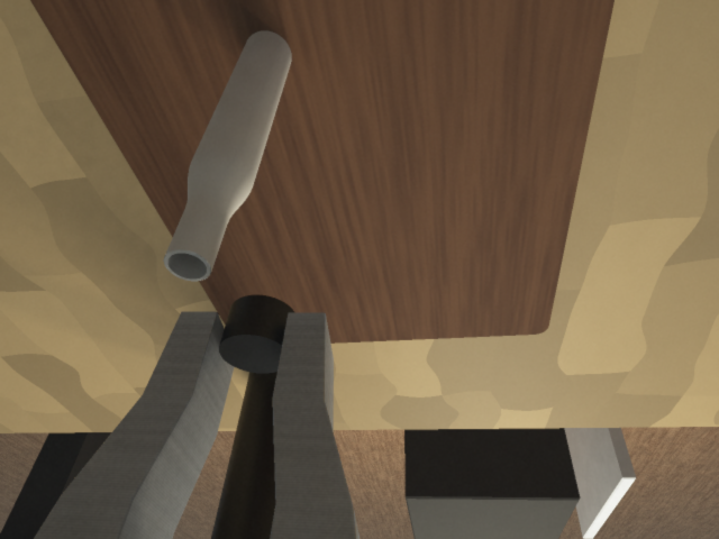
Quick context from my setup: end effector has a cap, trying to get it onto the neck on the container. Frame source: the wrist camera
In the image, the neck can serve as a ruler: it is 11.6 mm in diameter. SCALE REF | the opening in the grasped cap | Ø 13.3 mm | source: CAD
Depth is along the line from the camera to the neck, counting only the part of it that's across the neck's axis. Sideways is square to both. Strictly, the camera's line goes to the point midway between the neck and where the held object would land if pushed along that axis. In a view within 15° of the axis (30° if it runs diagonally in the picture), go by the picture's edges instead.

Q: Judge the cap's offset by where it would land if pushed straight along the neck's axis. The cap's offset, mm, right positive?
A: 21.6 mm

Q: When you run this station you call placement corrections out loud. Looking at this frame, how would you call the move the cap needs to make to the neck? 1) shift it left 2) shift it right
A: 1

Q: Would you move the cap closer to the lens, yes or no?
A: Yes
